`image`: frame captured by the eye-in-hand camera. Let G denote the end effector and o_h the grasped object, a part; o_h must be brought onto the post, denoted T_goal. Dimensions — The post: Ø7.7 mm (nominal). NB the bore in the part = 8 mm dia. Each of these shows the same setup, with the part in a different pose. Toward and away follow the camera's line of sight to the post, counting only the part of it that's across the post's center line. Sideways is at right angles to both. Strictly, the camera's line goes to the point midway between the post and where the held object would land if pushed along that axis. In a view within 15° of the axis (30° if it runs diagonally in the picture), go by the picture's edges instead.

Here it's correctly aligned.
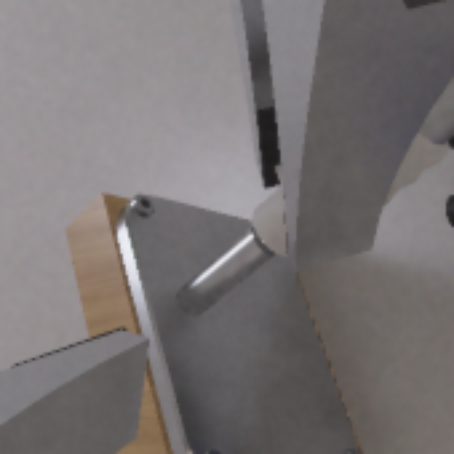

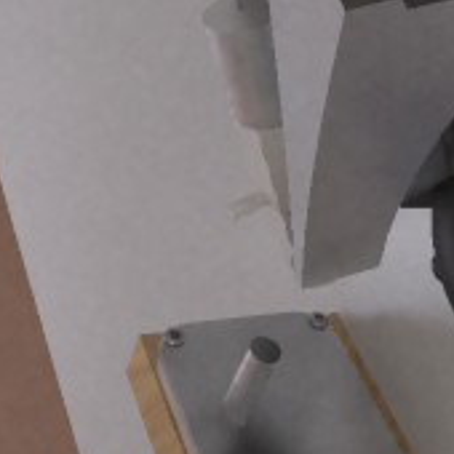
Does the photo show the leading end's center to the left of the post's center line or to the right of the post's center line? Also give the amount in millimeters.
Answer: 2.0 mm right

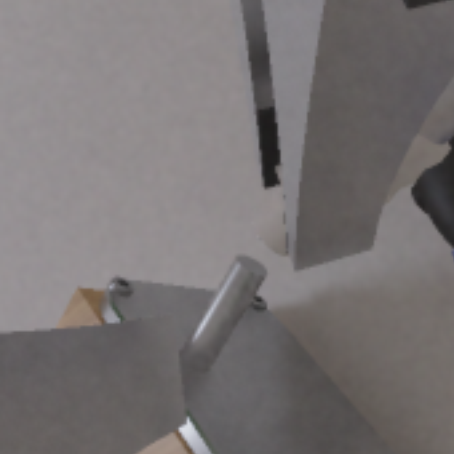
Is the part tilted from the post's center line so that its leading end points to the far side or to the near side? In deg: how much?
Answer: 15° to the far side
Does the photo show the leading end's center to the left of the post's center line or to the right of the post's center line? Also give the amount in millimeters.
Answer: 0.5 mm right

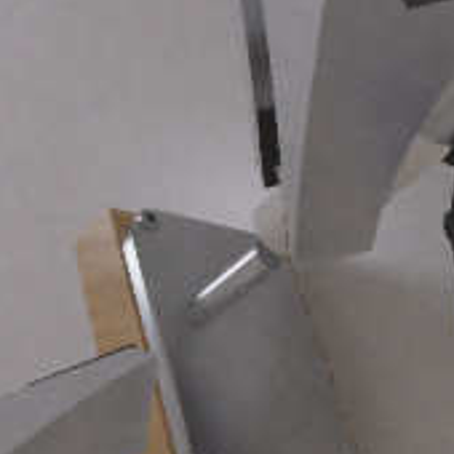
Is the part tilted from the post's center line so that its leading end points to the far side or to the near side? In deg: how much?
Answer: 0°
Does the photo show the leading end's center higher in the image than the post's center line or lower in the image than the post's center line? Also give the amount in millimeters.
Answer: 2.9 mm higher

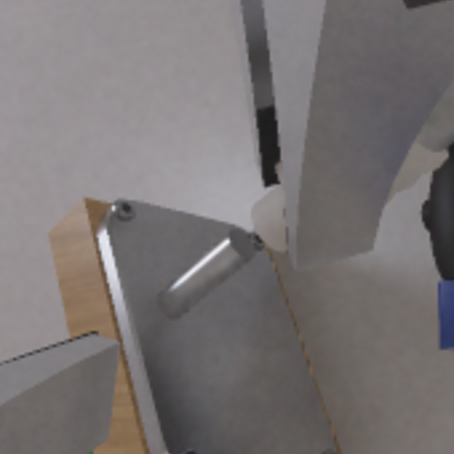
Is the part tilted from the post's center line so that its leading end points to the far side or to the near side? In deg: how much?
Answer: 4° to the far side
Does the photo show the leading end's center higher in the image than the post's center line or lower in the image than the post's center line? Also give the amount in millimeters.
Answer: 1.6 mm lower

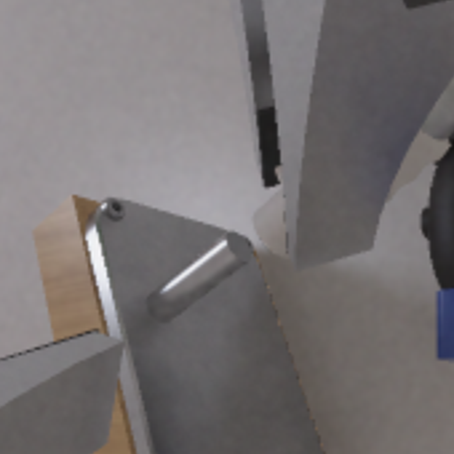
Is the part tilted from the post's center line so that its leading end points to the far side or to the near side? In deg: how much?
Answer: 1° to the far side
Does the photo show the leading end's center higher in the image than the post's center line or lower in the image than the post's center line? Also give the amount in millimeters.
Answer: 2.7 mm lower

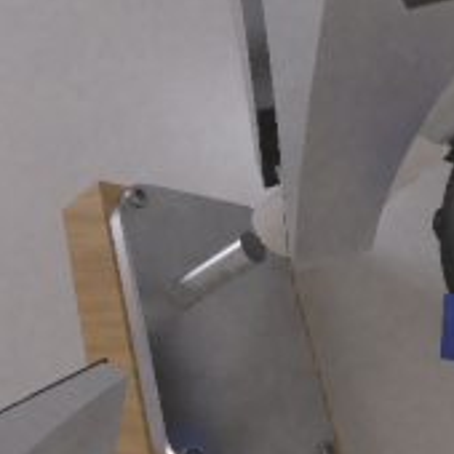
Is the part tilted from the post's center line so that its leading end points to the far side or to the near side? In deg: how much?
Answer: 4° to the near side

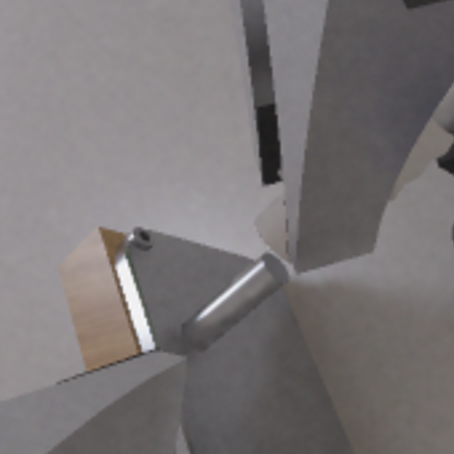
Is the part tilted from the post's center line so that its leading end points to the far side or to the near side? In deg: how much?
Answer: 7° to the near side
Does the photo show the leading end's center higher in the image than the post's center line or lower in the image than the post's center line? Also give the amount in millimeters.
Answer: 4.2 mm higher
